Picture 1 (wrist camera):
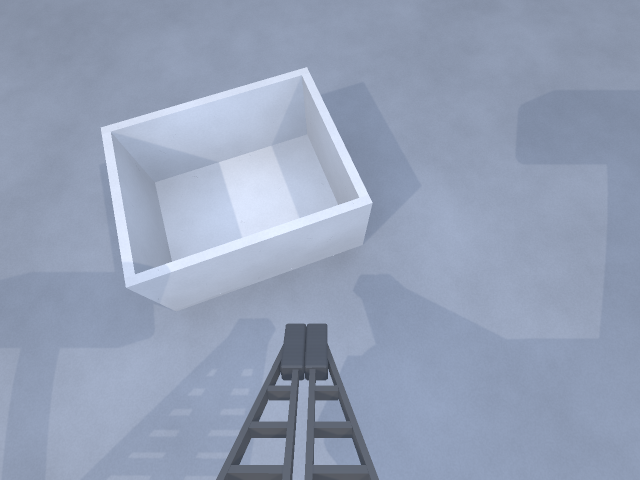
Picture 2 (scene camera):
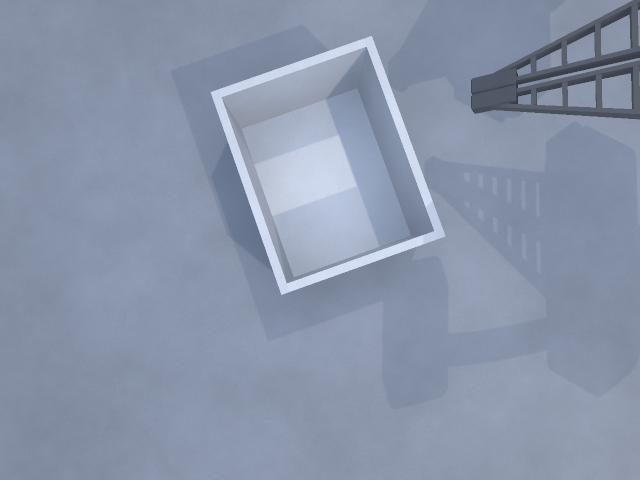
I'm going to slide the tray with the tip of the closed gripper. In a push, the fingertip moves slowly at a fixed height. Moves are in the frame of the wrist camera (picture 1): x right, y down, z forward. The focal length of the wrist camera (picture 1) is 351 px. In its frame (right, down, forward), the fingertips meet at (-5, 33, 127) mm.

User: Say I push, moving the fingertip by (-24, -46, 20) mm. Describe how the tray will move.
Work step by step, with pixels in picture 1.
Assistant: The push goes from (306, 329) to (251, 206).
In picture 1, it goes mostly up.
The center of mass is at (243, 195). Projected to the push's height, it's at (231, 169).
The push's line passes through the center of mass.
Pushing up, through the center of mass, slides it with almost no turn.
Answer: It slides along with almost no turn.

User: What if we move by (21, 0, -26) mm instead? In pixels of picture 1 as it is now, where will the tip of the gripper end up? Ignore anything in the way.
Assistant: (377, 353)

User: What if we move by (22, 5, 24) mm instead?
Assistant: (359, 326)
